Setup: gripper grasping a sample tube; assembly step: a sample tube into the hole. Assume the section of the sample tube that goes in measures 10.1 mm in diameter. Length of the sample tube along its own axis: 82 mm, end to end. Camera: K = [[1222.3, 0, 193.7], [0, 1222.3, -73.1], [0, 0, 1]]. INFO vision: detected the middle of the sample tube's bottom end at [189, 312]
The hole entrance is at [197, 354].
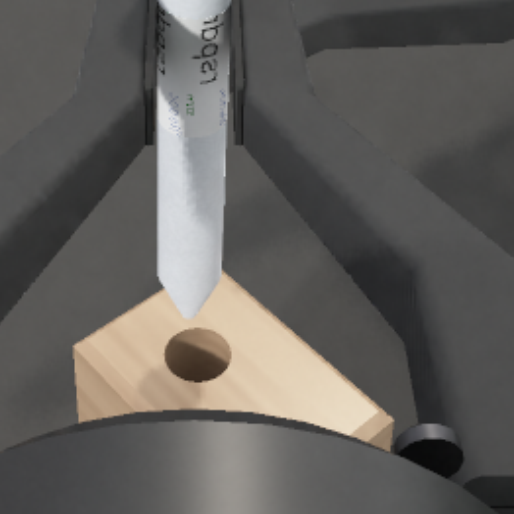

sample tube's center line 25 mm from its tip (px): [191, 195]
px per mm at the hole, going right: 6.1
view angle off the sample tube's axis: 43°
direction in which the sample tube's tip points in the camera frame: [-0.01, 0.87, 0.49]
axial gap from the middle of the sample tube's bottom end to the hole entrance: 7.6 mm
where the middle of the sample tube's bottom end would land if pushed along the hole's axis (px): [189, 345]
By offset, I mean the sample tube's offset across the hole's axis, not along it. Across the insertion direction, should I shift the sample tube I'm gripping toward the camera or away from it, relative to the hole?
I should shift it toward the camera.
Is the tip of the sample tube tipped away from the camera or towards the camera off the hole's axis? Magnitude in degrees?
1° towards
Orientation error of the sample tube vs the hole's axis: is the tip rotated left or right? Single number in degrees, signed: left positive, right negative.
+1
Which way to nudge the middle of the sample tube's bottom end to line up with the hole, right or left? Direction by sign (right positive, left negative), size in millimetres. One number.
+1.4
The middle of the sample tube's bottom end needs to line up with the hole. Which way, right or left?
right
